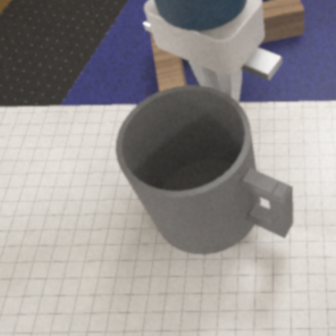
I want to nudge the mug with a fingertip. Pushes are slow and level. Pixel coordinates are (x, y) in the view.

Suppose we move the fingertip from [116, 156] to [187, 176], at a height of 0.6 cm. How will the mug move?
It slides, and turns clockwise by about 10° (seen from above).
